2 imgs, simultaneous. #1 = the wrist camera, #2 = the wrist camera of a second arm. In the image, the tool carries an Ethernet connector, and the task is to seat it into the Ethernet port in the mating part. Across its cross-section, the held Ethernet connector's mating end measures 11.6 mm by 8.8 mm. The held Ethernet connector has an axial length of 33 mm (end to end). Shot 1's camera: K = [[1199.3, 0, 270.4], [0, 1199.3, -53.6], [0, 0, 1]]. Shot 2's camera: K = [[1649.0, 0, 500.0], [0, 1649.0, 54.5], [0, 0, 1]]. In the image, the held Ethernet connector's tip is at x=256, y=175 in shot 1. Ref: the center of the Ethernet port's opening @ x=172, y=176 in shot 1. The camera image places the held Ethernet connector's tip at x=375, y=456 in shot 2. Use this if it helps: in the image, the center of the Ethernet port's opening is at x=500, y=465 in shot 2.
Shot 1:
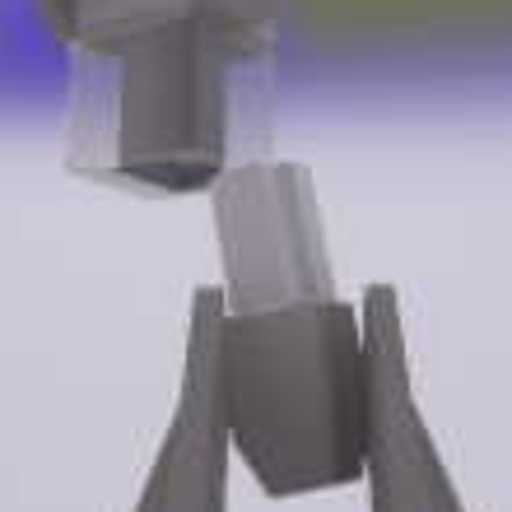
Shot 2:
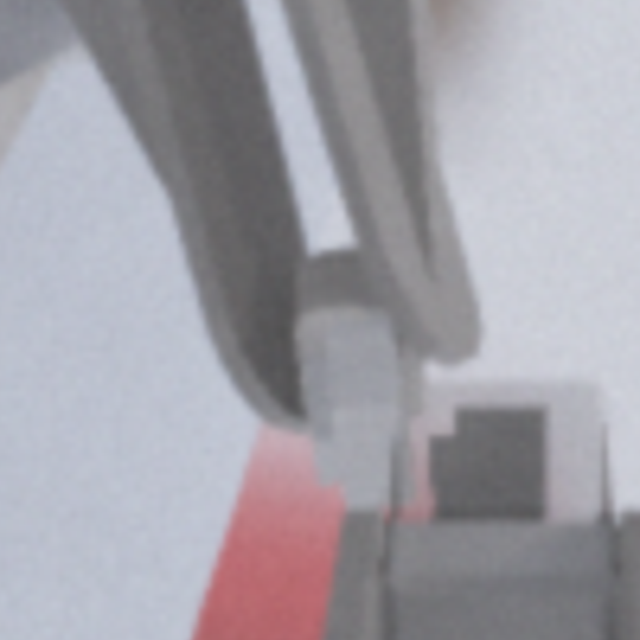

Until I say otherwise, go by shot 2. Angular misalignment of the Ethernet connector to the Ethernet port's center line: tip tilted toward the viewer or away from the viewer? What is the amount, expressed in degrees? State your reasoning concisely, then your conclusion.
Tip at x=375, y=456
30 mm back along its center line: x=352, y=295
If it were straight, that would be at x=394, y=269
The difference has a component of 25.4 px away from the viewer
At about 7.71 px/mm, that's 25.4 / 7.71 = 3.3 mm
Its rear end leans asin(3.3 / 30) = 6° that way, so its tip points toward the viewer
Answer: Toward, 6 deg

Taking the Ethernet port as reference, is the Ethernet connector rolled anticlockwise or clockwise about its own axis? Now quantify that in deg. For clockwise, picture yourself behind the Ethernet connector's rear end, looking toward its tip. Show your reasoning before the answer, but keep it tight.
Across its tip, its midline runs from x=326, y=464 to x=423, y=449
Matched to the Ethernet port, that would run from x=326, y=461 to x=423, y=452
So it's rolled about 4° clockwise
Answer: Clockwise, 4 deg

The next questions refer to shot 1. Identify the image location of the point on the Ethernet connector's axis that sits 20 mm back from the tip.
x=291, y=359

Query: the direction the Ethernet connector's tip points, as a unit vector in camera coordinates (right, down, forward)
[-0.19, -0.90, 0.40]

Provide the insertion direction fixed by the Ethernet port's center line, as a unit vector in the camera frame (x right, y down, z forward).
[-0.01, -0.91, 0.42]

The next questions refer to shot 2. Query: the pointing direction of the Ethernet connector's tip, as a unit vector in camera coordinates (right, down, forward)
[0.15, 0.35, -0.92]

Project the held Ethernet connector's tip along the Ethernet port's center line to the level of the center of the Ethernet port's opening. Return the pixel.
x=374, y=467

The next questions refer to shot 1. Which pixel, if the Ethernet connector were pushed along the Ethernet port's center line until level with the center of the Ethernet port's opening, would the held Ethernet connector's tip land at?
x=256, y=163

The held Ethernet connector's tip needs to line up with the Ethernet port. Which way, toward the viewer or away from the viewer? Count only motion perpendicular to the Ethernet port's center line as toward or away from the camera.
Away

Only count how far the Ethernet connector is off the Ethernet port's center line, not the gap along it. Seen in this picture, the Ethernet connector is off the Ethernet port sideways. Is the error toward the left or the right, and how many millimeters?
Toward the right, 9.7 mm

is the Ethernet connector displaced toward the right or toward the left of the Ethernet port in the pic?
toward the right
